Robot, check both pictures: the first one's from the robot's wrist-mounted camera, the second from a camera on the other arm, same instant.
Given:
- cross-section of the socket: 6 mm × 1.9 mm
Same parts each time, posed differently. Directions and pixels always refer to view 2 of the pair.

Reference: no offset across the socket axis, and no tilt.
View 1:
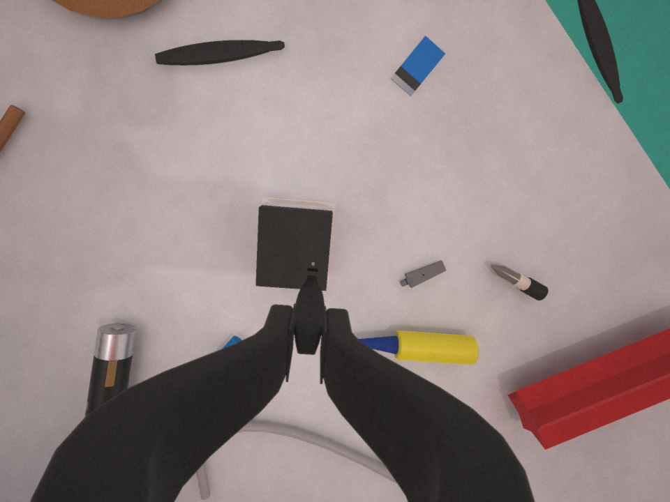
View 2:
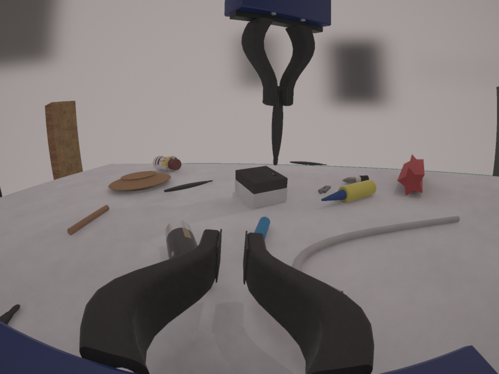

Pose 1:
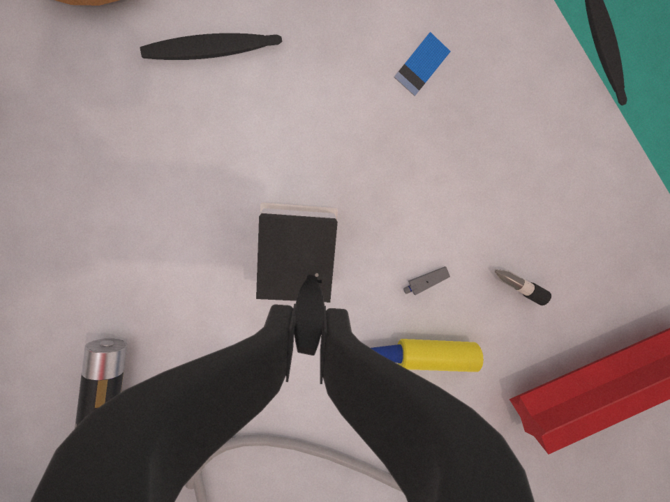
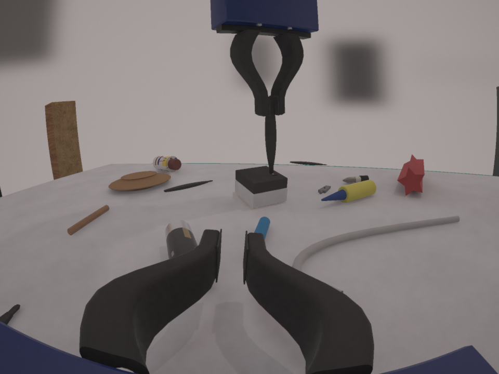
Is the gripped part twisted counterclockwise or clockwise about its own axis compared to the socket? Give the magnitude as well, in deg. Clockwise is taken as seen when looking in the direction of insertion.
clockwise, 9 degrees
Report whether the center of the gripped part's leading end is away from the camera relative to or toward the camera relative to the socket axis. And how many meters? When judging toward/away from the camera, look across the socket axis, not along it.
away, 0.0015 m
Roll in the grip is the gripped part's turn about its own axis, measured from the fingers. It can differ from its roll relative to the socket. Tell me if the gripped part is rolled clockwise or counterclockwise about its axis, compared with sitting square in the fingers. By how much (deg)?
clockwise, 9 degrees

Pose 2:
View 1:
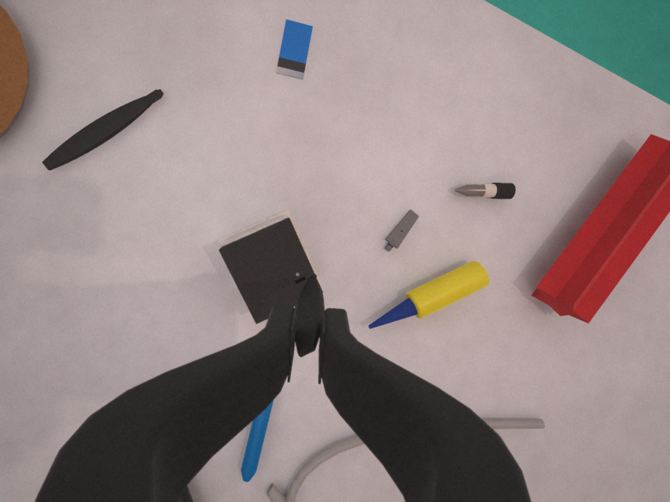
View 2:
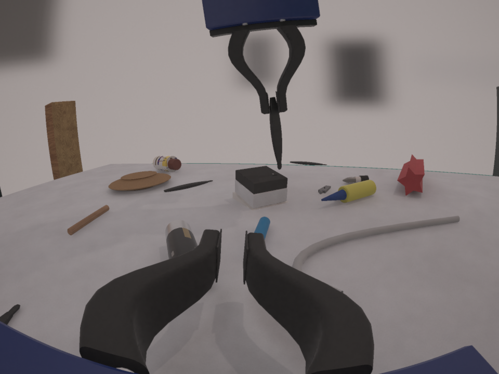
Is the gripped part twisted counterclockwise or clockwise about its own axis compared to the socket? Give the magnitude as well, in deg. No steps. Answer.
counterclockwise, 4 degrees
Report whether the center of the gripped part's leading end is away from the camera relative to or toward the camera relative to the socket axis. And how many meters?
away, 0.0045 m
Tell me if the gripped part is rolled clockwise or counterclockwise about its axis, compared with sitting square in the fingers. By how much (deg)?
counterclockwise, 32 degrees

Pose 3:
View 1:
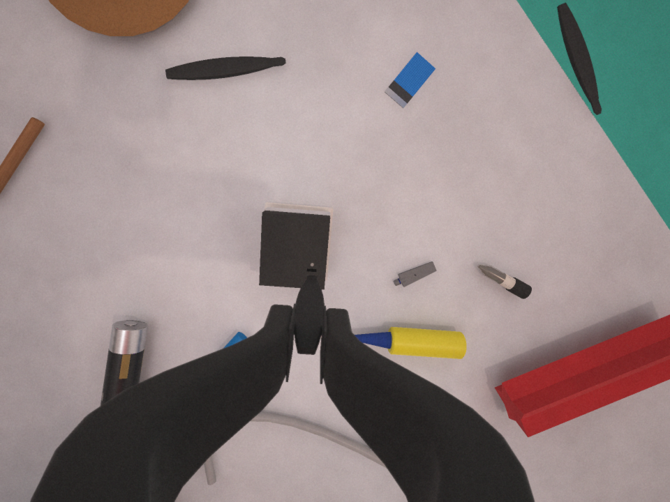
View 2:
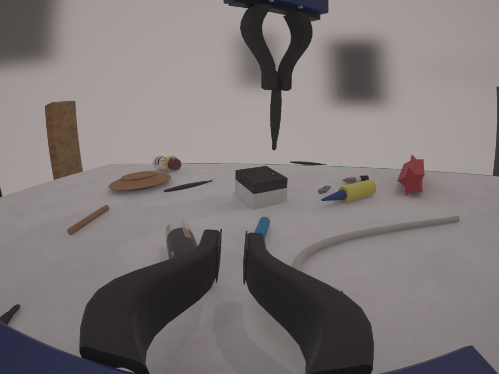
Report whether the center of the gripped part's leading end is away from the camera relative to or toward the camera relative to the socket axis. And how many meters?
away, 0.0044 m

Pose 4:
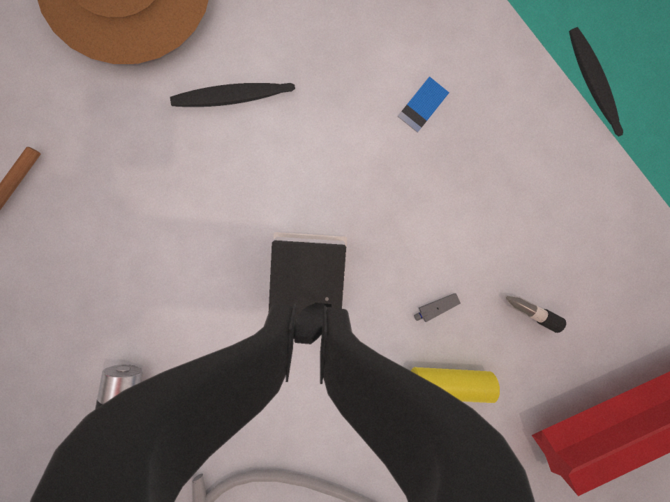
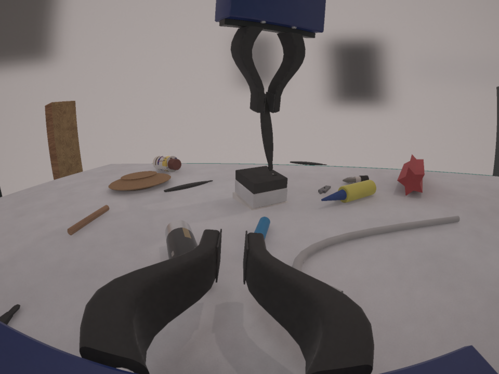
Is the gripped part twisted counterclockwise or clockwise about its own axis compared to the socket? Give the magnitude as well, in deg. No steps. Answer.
clockwise, 1 degree
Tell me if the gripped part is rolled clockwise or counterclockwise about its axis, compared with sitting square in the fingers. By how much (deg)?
0 degrees
